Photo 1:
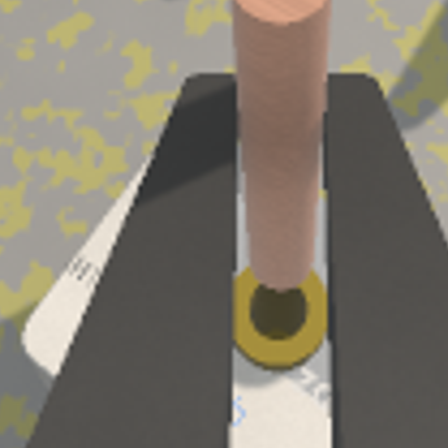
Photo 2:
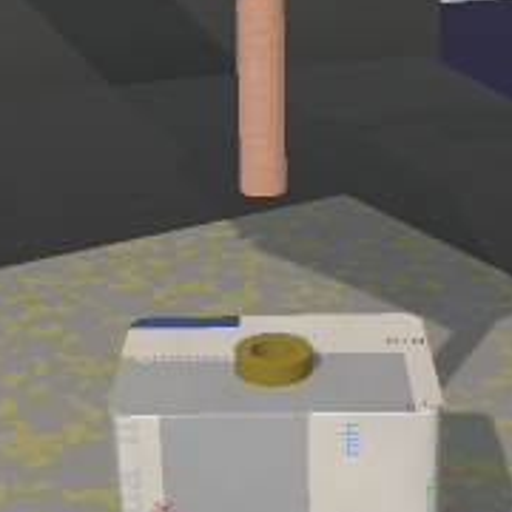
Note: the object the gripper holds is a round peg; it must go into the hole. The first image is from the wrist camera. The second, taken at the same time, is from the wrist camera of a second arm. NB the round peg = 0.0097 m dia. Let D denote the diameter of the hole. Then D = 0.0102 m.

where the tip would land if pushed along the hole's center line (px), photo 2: (267, 345)
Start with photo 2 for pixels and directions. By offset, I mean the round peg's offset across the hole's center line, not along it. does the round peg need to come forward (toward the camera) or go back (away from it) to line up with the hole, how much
forward, 2.0 mm
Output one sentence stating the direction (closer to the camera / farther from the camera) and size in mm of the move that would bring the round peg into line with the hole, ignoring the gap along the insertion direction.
Move it 2.0 mm closer to the camera.
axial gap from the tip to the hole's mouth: 37.3 mm
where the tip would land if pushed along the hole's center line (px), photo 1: (278, 323)
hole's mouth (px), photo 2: (273, 349)
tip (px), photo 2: (263, 189)
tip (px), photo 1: (281, 255)
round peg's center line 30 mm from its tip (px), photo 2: (260, 53)
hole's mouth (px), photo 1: (278, 308)
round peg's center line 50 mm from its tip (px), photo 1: (281, 118)
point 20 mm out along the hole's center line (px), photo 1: (279, 273)
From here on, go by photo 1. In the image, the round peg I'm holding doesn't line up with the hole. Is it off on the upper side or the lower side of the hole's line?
lower
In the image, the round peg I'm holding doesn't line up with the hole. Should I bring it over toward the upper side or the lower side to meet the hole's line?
upper
